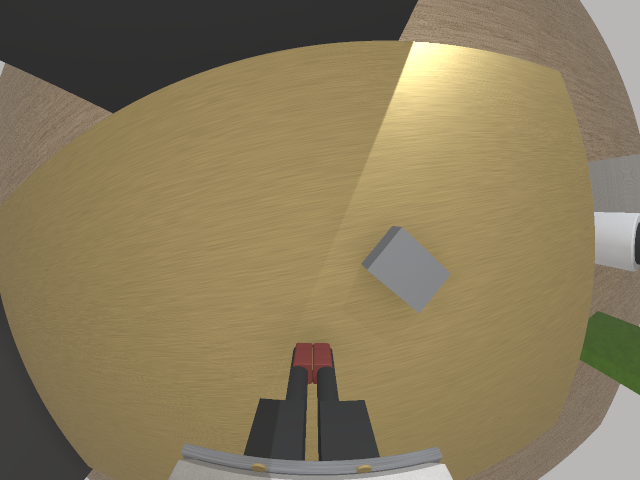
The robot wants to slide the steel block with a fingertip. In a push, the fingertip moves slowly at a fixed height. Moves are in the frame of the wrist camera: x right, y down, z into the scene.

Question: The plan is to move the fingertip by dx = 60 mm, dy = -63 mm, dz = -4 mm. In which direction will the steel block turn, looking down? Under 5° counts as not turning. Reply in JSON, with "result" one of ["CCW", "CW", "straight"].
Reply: {"result": "CW"}
